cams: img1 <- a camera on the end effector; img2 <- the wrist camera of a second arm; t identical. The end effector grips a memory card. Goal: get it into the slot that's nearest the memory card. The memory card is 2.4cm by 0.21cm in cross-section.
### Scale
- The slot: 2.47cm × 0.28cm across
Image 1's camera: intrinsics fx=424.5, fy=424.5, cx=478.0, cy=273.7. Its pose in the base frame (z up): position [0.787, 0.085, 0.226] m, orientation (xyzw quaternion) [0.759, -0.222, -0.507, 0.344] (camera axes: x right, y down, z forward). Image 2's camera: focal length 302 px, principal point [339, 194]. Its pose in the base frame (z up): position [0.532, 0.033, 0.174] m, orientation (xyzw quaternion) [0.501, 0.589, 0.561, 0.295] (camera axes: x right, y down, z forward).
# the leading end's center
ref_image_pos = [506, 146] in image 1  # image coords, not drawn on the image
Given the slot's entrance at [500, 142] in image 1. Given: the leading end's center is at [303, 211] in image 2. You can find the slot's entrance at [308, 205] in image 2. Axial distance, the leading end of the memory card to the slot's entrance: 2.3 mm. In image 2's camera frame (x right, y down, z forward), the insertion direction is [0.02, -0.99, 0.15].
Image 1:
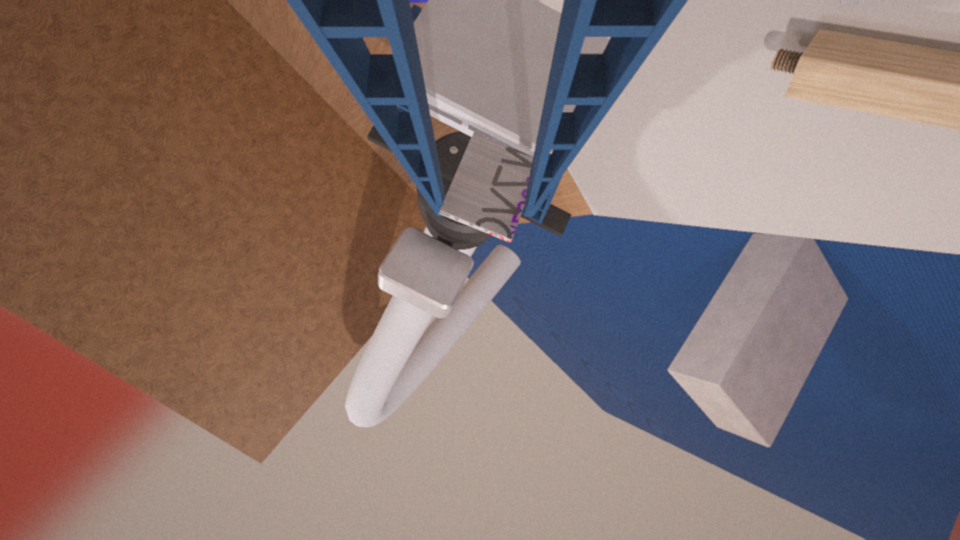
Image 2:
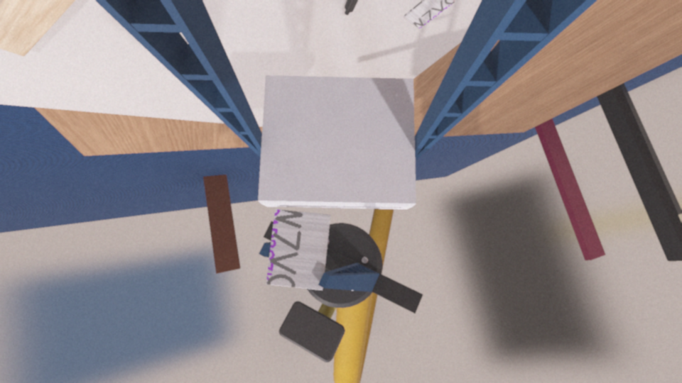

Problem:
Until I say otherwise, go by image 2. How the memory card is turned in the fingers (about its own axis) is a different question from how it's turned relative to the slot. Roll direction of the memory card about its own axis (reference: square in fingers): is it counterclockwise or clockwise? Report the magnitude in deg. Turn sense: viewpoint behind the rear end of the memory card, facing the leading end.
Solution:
12 degrees clockwise
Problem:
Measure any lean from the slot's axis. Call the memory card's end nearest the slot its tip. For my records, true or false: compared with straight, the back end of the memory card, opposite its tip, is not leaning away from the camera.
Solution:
False
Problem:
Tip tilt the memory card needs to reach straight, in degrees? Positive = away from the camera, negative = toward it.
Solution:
+4°
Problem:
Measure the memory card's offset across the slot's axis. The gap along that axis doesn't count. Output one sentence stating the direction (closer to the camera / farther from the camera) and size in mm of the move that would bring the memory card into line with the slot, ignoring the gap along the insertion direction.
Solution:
Move it 3.4 mm closer to the camera.
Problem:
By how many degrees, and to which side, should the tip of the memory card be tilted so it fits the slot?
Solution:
4° to the left
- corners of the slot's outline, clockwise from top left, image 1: [468, 124], [533, 157], [531, 161], [467, 128]
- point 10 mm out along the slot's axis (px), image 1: [488, 165]
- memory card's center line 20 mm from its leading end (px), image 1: [487, 195]
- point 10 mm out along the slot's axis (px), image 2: [307, 229]
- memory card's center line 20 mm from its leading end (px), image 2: [297, 258]
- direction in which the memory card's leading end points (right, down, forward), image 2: [0.10, -0.99, 0.09]
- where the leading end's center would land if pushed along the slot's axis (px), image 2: [303, 206]
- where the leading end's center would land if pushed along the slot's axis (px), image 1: [509, 141]
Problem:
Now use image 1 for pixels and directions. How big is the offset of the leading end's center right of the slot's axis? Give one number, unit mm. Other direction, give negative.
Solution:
+2.5
